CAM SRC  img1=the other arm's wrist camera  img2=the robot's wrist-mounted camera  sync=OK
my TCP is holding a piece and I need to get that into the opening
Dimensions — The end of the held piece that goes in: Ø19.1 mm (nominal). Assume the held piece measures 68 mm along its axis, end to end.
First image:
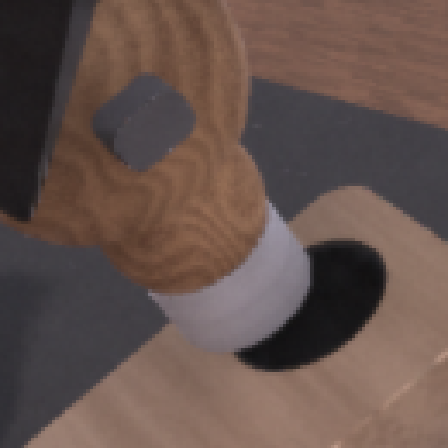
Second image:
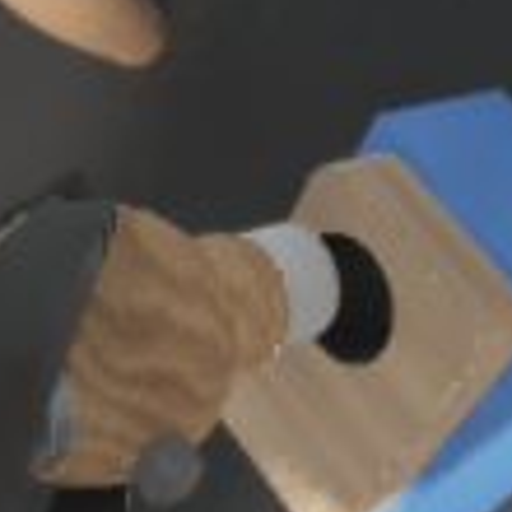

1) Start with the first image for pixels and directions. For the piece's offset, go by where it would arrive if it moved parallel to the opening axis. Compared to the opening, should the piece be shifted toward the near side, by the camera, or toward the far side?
Toward the near side, 8.1 mm.

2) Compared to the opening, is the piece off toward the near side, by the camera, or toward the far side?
Toward the far side, 8.1 mm.

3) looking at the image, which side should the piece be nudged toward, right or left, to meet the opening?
right

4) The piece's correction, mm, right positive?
5.5 mm
